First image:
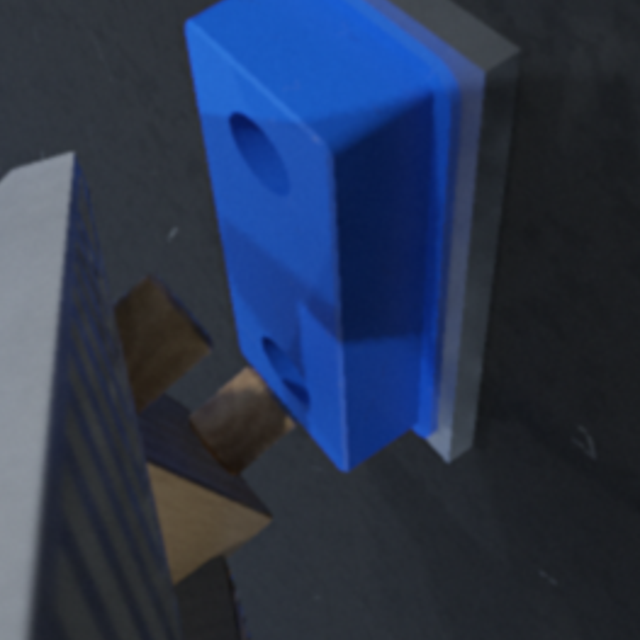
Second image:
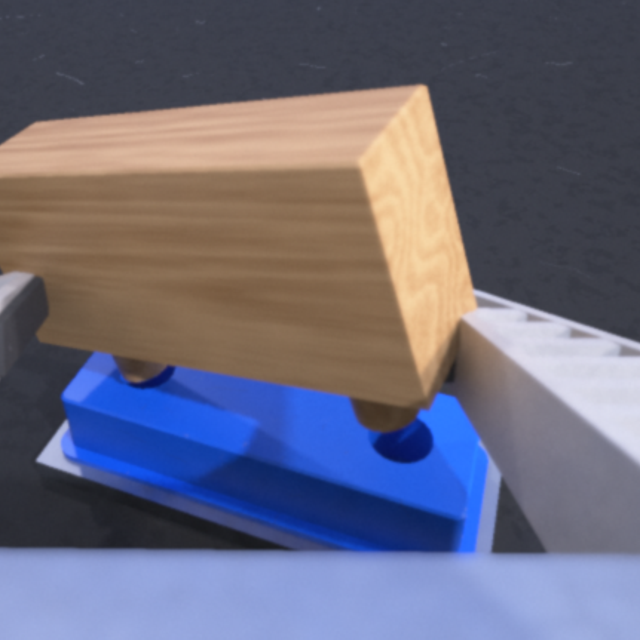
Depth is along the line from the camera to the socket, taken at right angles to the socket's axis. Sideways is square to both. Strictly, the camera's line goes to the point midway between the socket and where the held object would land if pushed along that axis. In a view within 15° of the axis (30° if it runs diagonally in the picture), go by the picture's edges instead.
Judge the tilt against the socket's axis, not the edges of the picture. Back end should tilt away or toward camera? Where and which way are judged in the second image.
toward
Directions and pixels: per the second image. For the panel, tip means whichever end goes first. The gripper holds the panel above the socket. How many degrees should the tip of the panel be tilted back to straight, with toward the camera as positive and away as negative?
-6°
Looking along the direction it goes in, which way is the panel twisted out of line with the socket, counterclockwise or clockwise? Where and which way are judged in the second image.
It's twisted 9° clockwise out of line.
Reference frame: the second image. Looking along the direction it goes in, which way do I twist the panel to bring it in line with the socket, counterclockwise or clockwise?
Twist it 9° counterclockwise.
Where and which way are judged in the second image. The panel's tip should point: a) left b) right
a
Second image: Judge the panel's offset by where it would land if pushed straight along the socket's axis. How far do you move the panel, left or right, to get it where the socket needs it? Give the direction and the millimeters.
2 mm right
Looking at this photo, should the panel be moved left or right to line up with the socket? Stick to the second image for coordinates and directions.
It should be moved right.
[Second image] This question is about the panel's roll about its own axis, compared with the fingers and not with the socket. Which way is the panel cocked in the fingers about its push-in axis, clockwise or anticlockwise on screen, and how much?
clockwise, 33°
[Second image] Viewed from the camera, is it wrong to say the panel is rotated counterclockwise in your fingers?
Yes
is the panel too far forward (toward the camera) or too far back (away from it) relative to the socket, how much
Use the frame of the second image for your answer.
too far forward, 6 mm
